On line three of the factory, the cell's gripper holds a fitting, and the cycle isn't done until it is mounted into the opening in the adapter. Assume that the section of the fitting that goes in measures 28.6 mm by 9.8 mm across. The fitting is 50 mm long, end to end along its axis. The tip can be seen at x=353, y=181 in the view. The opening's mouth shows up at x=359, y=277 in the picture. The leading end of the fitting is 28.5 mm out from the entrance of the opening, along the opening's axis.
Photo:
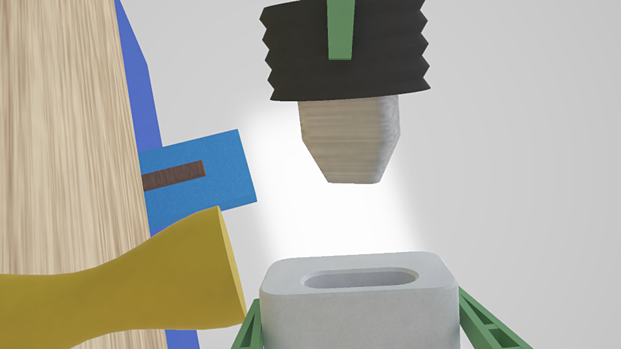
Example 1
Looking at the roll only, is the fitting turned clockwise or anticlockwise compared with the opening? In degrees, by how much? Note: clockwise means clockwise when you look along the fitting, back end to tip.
22° clockwise

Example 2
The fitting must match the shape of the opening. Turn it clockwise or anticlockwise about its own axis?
Anticlockwise

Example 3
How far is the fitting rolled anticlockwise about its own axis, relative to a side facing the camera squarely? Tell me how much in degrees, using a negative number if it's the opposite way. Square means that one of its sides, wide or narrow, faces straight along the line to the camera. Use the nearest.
-21

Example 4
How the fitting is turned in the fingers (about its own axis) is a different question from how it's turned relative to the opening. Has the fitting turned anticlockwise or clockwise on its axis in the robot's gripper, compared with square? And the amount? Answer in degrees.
22° clockwise

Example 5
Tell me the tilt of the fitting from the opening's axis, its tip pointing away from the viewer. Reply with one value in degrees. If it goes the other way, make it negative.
9

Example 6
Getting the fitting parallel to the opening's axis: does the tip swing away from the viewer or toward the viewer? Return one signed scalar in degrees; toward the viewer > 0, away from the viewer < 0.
9

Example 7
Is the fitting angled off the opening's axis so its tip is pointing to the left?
No

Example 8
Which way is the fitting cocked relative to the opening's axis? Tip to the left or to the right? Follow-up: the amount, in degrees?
2° right
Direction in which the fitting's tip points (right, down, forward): [0.11, 0.96, 0.27]
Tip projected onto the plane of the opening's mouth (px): x=359, y=277
